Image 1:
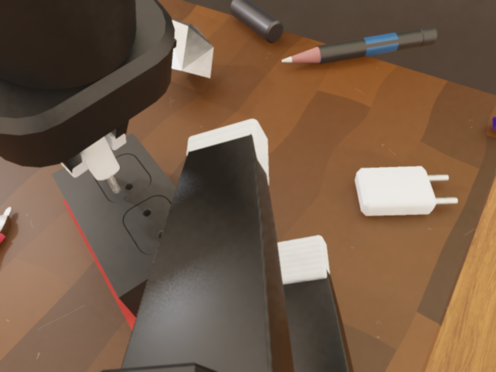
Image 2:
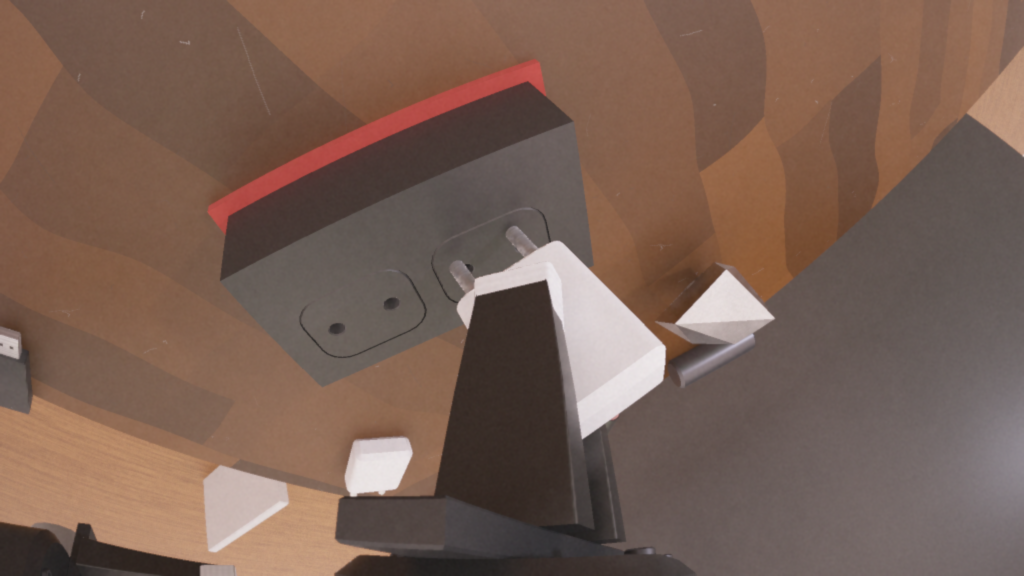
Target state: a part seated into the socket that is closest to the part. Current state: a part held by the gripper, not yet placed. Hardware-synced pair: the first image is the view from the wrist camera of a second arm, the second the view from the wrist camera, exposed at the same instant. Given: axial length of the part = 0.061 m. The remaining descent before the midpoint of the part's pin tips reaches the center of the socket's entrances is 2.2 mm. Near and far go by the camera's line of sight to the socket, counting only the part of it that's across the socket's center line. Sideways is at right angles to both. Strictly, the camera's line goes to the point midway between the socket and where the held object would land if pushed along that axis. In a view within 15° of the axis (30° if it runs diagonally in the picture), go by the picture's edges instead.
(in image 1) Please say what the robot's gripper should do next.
Tilt the part's back end 9° toward the viewer, pivoting on its tip. Roll it 2° clockwise, as seen from its back end. Shift the part 7.5 mm to the right and 2.9 mm away from the viewer. Then push it straight in.
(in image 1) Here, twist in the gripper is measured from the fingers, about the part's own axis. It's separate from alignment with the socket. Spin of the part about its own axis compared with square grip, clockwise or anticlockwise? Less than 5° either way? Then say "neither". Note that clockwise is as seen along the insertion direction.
Clockwise
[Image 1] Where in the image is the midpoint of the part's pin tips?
(111, 183)
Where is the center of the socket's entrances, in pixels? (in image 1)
(122, 177)
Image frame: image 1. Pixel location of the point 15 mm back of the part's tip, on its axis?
(101, 165)
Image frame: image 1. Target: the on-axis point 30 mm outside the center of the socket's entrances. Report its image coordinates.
(105, 144)
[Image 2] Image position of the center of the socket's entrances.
(494, 258)
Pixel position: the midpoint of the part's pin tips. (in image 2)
(483, 248)
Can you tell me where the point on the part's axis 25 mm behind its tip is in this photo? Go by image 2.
(528, 302)
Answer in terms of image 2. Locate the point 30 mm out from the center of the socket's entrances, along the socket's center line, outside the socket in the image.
(533, 330)
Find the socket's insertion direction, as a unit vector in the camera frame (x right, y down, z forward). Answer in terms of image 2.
[-0.36, -0.67, 0.65]
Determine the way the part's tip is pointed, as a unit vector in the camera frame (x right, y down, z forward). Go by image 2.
[-0.50, -0.61, 0.62]
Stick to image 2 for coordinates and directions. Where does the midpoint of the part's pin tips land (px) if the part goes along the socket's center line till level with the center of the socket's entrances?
(481, 243)
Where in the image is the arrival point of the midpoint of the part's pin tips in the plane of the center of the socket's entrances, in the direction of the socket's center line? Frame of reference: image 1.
(112, 185)
